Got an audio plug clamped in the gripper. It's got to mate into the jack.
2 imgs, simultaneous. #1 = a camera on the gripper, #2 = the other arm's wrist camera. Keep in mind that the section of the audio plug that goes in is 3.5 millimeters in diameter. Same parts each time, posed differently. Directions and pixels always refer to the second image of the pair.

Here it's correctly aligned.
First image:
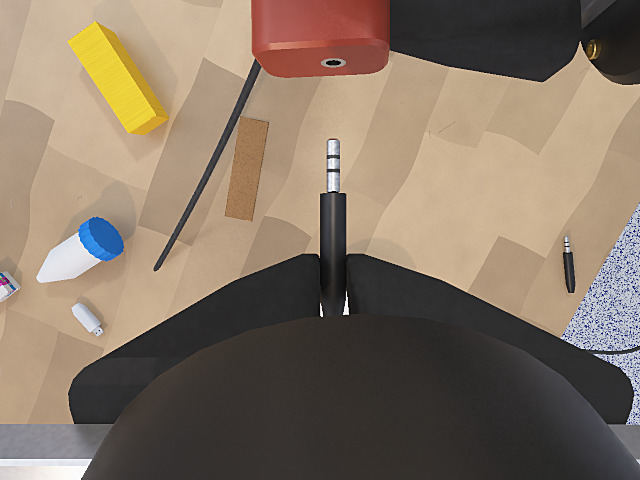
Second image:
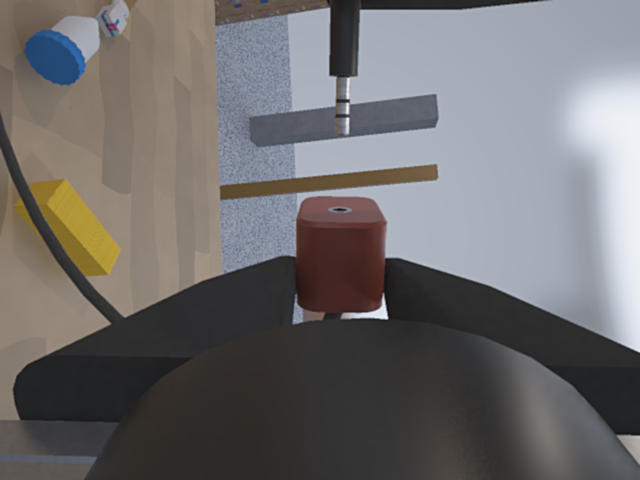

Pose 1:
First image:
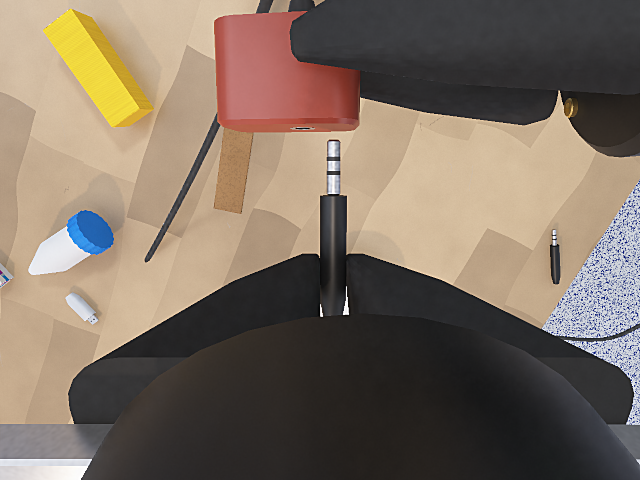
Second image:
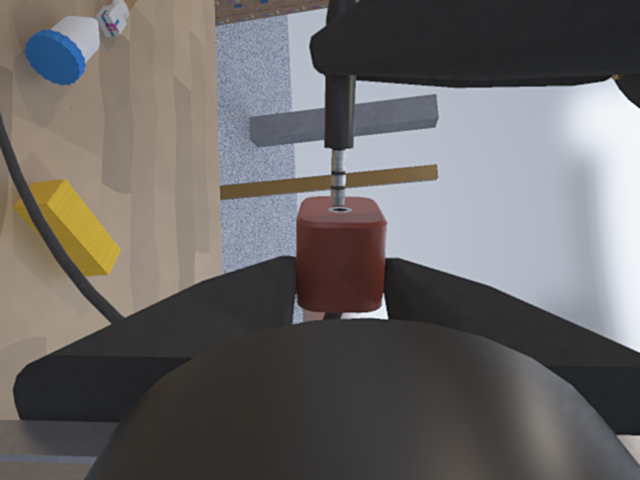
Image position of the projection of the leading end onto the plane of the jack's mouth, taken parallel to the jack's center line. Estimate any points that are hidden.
(337, 216)

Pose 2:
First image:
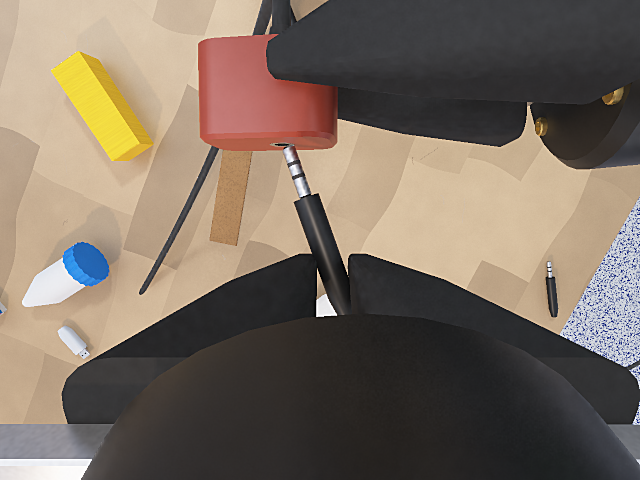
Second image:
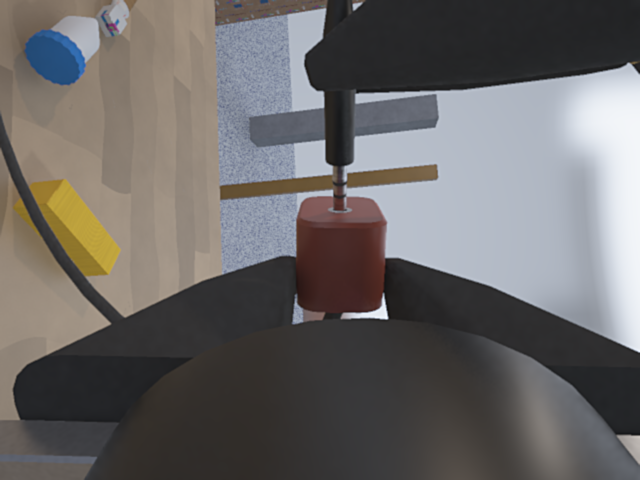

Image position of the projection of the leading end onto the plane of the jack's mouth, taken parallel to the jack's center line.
(339, 211)
